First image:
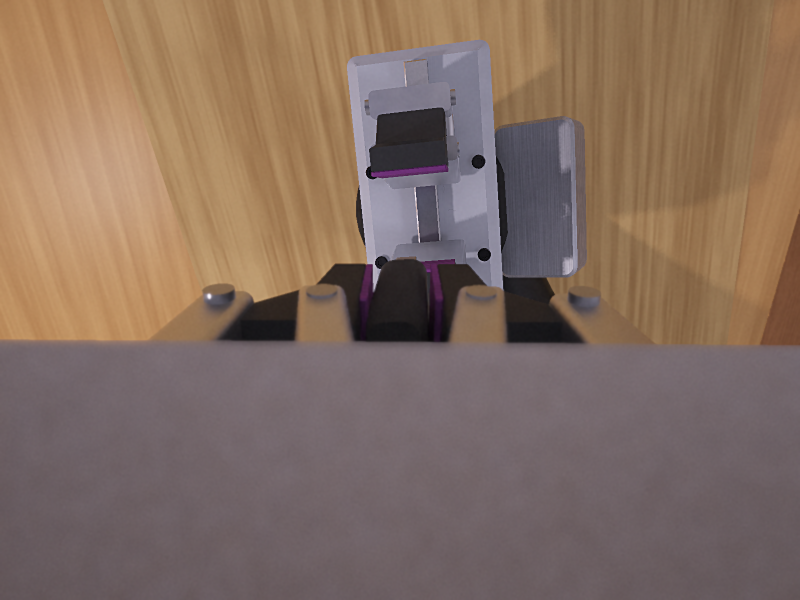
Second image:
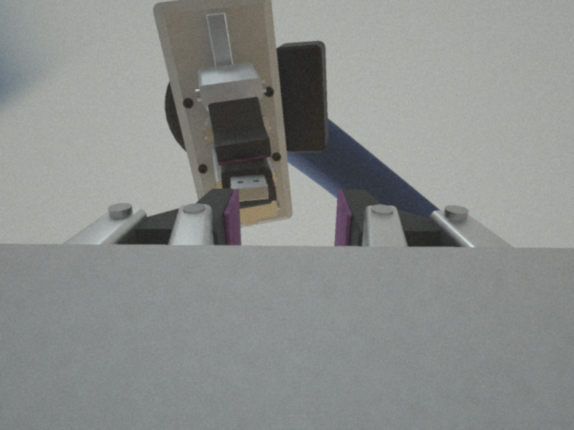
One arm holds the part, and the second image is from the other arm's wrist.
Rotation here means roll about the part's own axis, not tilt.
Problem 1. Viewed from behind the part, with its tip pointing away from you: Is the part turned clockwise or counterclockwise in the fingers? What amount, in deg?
Counterclockwise, 5°

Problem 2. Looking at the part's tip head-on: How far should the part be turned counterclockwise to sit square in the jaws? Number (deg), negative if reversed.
5
